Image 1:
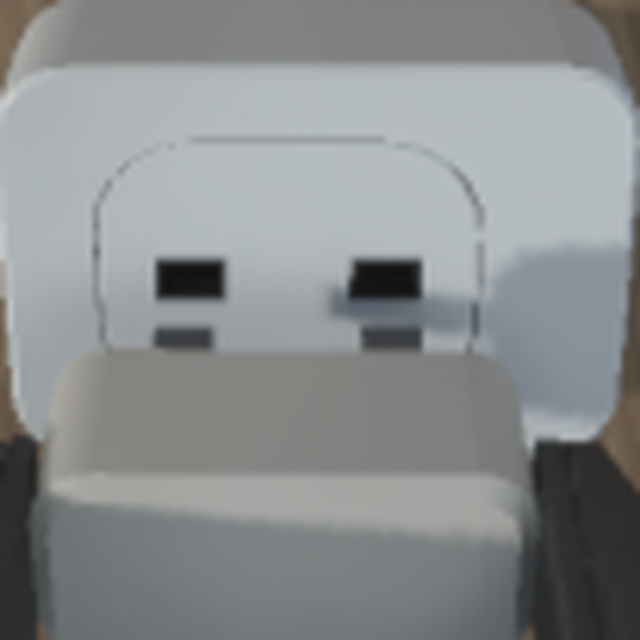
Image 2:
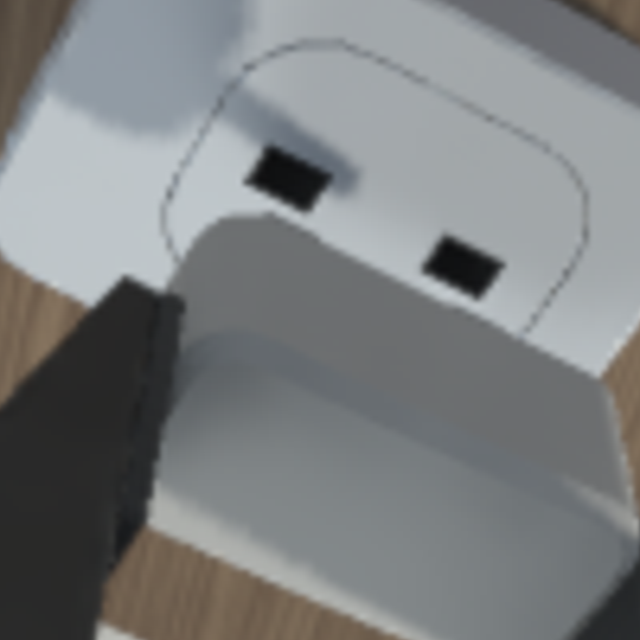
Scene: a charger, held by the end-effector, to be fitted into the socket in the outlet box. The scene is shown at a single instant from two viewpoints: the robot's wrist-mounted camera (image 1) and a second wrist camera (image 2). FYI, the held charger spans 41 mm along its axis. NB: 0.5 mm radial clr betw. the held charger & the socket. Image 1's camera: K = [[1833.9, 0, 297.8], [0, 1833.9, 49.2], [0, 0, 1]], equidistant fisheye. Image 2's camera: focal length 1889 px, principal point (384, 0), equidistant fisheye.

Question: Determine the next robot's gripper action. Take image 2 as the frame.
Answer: It's lined up and straight, so guide it straight in.
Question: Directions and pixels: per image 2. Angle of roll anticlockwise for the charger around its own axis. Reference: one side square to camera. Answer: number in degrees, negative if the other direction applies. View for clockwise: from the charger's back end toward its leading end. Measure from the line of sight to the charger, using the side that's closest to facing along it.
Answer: -31
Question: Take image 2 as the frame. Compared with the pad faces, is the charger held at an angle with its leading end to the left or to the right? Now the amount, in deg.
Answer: 0 deg
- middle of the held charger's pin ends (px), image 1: (287, 339)
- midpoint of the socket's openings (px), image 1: (288, 280)
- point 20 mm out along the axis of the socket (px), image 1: (287, 377)
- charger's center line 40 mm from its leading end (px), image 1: (284, 578)
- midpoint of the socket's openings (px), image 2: (376, 224)
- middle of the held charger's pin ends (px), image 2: (376, 282)
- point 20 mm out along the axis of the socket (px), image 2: (376, 319)
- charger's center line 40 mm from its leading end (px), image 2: (379, 518)
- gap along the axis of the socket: 13 mm
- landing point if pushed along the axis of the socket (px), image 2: (376, 224)
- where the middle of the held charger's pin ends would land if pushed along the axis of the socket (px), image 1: (288, 280)
